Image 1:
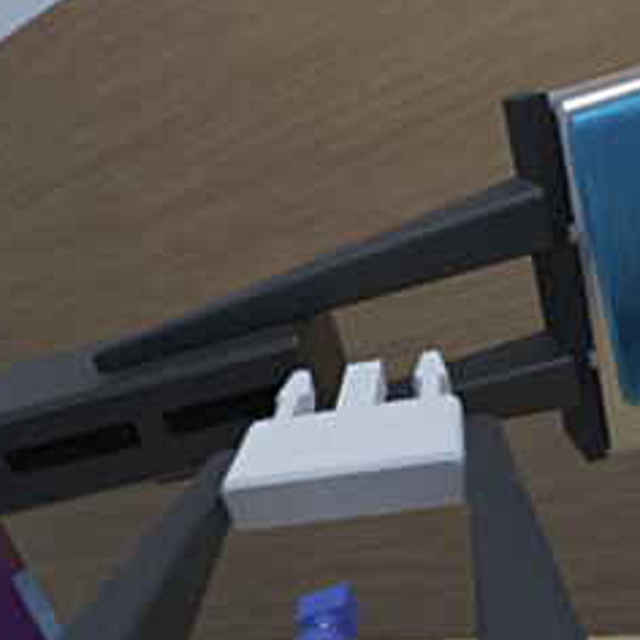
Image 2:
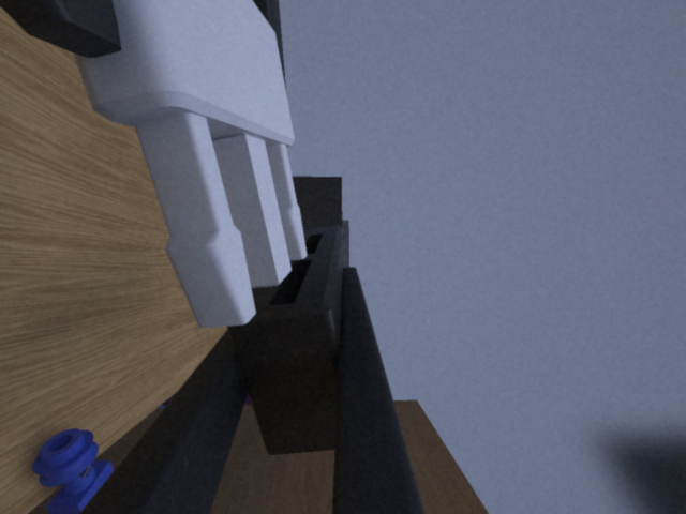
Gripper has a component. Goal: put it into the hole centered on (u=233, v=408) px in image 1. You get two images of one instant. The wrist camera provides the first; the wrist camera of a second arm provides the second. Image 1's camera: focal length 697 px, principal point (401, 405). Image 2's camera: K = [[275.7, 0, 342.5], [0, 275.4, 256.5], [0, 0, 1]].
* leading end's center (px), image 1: (367, 376)
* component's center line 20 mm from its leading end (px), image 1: (359, 418)
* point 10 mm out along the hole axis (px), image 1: (224, 427)
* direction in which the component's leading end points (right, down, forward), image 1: [0.04, -0.44, 0.89]
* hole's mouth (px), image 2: (294, 278)
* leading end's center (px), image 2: (268, 280)
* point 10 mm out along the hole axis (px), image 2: (288, 249)
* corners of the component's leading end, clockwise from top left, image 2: (196, 328), (280, 257), (307, 254), (245, 324)
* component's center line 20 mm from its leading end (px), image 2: (241, 166)
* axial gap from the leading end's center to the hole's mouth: 14 mm
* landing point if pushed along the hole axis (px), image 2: (284, 345)
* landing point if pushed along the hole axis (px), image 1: (370, 352)
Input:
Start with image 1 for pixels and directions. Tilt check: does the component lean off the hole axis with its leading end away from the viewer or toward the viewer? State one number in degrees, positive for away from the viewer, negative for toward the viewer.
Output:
-2
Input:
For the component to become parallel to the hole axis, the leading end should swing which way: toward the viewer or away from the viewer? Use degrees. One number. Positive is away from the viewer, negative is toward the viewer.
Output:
+2
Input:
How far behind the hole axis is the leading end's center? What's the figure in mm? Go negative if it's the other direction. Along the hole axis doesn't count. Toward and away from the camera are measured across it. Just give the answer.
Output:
-25
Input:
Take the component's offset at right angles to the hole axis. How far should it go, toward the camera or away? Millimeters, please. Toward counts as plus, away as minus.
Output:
-25 mm
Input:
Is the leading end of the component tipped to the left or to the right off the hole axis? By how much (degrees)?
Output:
right, 2°
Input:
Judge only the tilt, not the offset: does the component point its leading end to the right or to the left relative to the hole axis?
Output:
right
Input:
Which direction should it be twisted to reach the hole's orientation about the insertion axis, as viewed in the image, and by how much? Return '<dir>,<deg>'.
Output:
counterclockwise,5
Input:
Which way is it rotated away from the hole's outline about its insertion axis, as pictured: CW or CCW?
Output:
CW
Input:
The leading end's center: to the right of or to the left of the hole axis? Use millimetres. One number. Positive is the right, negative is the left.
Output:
+27
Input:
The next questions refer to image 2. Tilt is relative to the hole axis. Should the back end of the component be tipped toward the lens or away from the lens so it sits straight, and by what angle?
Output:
Toward the lens, 2°
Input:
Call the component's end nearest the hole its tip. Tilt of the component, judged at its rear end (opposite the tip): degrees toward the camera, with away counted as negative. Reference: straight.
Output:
-2°
